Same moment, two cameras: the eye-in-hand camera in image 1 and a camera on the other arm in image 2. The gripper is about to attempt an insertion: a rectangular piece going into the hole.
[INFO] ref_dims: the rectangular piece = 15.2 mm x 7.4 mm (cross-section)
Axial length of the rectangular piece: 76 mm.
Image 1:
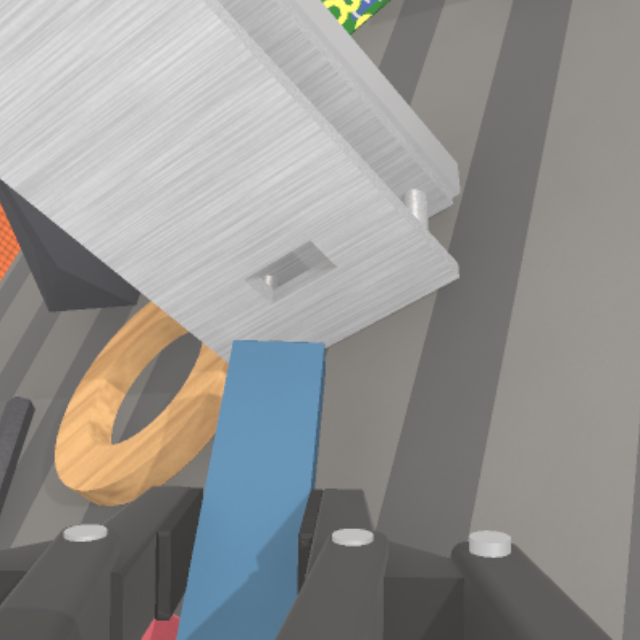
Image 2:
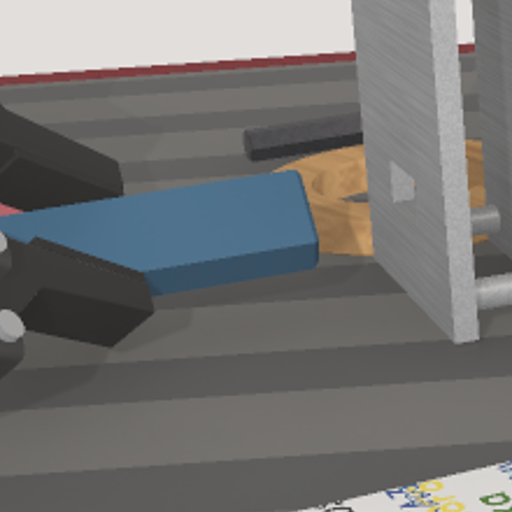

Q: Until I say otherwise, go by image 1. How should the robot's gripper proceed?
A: Tilt the rectangular piece's tail end 3° closer to the camera, pivoting on its tip. Turn it 37° counterclockwise, as seen from its tail end. Shift the rectangular piece 4.2 mm closer to the camera. Then guide it straight in.
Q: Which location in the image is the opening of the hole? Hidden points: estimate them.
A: (290, 273)
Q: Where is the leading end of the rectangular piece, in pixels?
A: (280, 352)
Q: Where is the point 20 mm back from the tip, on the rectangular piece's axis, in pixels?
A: (266, 451)
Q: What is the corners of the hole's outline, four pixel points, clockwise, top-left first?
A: (243, 279), (310, 240), (337, 267), (271, 304)
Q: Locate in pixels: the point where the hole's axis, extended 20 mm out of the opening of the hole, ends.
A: (280, 355)
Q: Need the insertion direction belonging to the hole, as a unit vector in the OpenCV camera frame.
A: [0.01, -0.65, 0.76]
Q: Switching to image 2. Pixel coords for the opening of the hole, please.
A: (403, 191)
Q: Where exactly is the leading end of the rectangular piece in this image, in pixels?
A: (309, 218)
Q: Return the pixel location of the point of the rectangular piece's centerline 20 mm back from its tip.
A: (189, 237)
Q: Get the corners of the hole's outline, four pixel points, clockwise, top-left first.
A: (389, 158), (415, 180), (419, 226), (393, 202)
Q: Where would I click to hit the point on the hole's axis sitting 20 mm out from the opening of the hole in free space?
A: (285, 209)
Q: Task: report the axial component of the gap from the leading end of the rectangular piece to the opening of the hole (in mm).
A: 15.5
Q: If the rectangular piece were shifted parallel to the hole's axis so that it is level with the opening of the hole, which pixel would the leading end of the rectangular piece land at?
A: (400, 203)
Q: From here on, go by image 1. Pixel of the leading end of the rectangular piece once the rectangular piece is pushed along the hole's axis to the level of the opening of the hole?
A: (288, 290)
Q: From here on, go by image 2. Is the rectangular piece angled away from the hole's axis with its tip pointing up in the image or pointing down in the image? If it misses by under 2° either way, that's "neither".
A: neither
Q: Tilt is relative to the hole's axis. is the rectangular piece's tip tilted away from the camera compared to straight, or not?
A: no
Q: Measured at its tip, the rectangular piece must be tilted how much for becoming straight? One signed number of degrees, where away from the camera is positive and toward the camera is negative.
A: +3°
